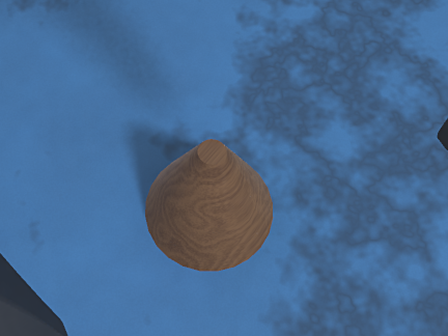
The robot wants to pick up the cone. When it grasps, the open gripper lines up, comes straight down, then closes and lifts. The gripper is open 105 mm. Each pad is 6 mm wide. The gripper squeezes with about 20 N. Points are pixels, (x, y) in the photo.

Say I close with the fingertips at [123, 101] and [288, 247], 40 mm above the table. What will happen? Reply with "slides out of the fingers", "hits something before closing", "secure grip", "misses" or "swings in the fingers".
secure grip
